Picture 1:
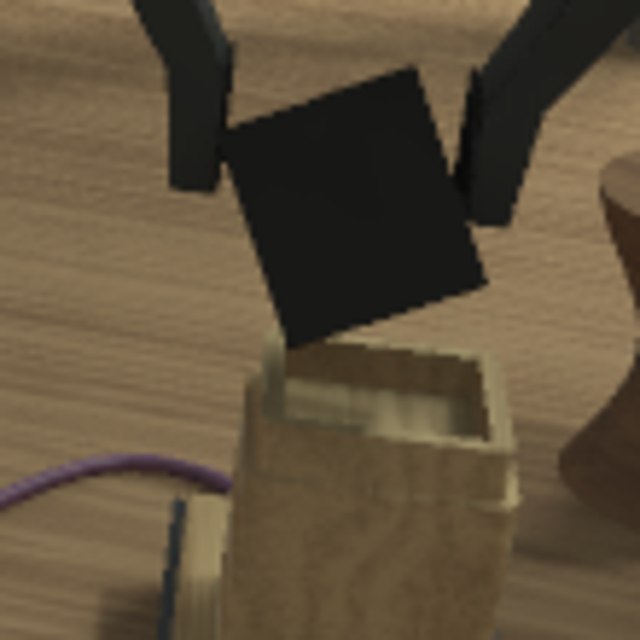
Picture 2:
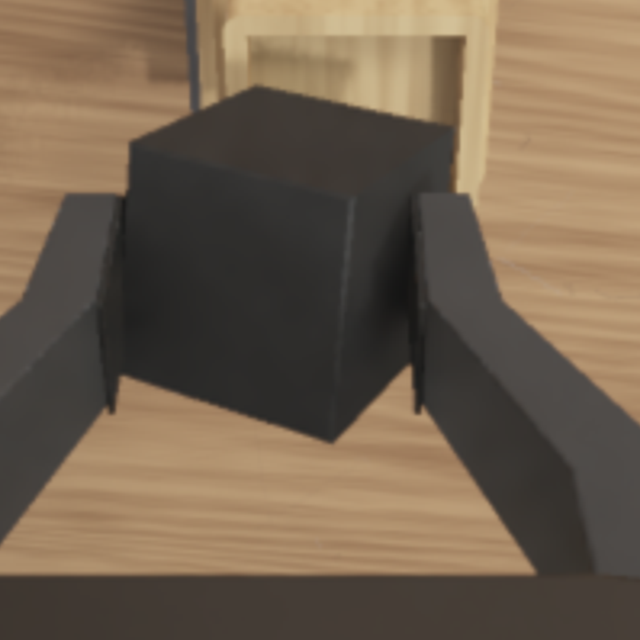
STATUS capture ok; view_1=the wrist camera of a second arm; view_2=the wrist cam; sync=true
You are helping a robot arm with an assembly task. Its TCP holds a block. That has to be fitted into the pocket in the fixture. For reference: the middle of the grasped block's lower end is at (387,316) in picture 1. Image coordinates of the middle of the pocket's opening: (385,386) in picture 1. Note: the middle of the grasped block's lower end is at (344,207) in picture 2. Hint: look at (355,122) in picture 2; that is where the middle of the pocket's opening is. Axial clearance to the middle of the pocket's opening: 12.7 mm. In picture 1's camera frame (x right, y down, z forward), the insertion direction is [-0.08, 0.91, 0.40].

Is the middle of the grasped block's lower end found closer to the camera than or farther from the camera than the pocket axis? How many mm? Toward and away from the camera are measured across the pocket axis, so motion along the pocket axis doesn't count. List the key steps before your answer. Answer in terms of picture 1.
Picture 1: leading end at (387,316), pocket at (385,386)
Picture 2: leading end at (344,207), pocket at (355,122)
Let g be the gap along the axis, d the offset away from picture 1's camera, and s the offset to the right in picture 1
s ≈ -1.2 mm
In picture 1 it looks 9.8 mm out along the axis: 0.92 g + 0.4 d = 9.8
In picture 2 it looks 11.2 mm out along the axis: 0.62 g - 0.78 d + 0.1 s = 11.2
Solving: g = 12.6 mm, d = -4.5 mm
=> Closer, 4.5 mm
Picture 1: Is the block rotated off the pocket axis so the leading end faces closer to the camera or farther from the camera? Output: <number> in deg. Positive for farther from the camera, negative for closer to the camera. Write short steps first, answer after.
If it were straight, the block would be seen about 68° from end-on
It's seen about 89° from end-on
Its back end leans 89 - 68 = 21° farther from the camera, so its leading end points closer to the camera
=> -21
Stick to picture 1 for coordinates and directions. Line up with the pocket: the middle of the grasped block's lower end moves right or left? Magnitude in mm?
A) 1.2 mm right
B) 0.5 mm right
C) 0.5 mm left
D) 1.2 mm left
A
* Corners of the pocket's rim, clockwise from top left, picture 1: (286,335), (479,358), (493,441), (284,415)
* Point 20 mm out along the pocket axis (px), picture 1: (405,260)
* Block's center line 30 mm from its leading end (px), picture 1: (322,118)
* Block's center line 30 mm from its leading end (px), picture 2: (235,284)
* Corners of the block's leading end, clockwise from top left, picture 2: (260,87), (452,128), (432,333), (245,280)
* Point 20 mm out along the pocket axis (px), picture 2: (358,220)
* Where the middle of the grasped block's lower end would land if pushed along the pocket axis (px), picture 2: (343,147)
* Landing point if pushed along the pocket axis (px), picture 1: (374,396)
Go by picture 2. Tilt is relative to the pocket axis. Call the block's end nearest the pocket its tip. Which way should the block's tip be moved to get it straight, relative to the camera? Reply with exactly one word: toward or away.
toward
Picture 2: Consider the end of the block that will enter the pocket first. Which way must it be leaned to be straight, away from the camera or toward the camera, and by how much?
Toward the camera, 24°
